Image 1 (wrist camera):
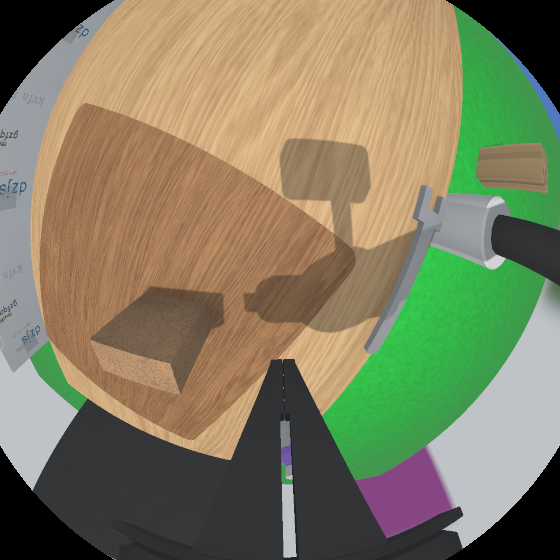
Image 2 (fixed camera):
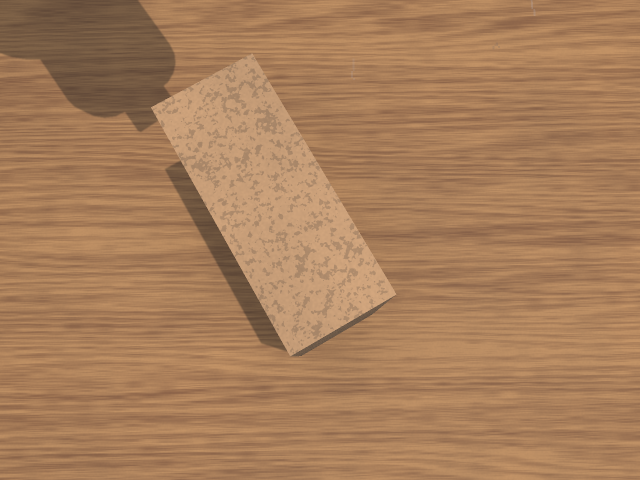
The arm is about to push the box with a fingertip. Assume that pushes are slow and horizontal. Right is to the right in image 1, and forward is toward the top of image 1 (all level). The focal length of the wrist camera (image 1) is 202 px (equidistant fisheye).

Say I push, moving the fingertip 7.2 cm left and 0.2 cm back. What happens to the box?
It slides along with almost no turn.

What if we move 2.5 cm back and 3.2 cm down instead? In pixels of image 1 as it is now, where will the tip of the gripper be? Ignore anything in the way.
(281, 358)

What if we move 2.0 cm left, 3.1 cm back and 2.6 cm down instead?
(259, 368)

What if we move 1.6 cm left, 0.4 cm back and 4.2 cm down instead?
(262, 333)

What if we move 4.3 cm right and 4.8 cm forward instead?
(355, 298)

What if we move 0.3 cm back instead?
(282, 366)

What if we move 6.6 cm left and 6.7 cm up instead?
(154, 438)

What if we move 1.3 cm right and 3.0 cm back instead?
(299, 390)

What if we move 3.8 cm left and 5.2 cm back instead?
(237, 404)
